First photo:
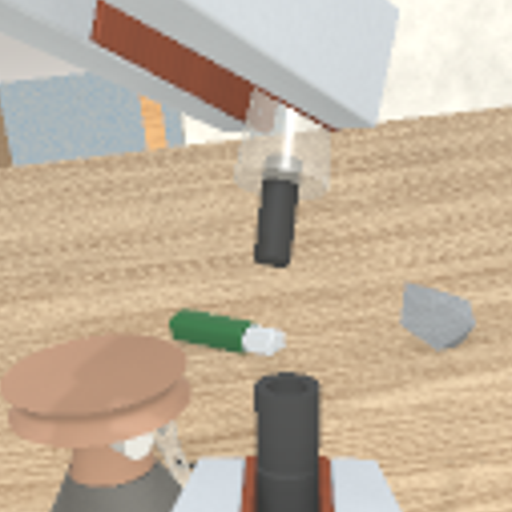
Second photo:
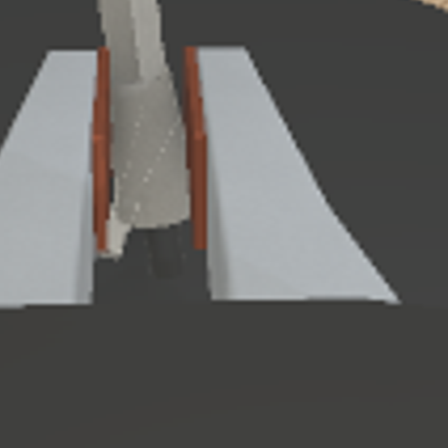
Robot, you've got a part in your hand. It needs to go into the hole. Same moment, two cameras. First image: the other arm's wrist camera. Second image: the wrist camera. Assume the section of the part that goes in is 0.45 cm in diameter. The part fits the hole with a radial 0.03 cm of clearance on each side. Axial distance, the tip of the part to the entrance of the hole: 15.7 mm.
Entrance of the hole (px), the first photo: (287, 385)
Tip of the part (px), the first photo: (271, 262)
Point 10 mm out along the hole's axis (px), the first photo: (287, 311)
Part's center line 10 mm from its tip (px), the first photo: (281, 181)
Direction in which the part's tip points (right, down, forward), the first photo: [-0.11, 0.99, -0.04]
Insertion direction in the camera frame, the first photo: [-0.01, 0.85, 0.52]
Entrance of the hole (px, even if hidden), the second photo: (164, 329)
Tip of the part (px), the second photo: (168, 271)
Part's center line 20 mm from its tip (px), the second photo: (147, 133)
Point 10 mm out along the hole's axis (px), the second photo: (176, 292)
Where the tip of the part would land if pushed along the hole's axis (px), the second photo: (149, 330)
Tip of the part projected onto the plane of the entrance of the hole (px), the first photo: (272, 382)
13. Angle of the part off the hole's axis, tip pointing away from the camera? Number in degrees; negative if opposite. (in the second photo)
-25
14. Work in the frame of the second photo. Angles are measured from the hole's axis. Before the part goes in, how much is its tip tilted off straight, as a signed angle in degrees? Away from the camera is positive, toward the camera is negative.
-25°
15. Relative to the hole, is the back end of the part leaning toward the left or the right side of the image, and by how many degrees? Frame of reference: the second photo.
Toward the left side, 24 degrees
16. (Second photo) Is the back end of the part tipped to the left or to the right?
left
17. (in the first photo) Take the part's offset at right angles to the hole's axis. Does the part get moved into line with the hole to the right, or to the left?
right
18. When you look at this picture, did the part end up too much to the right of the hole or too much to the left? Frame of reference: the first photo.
left
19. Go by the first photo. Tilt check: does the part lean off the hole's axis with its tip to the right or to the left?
Left
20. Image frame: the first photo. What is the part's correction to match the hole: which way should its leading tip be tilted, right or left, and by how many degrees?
Right, 7 degrees
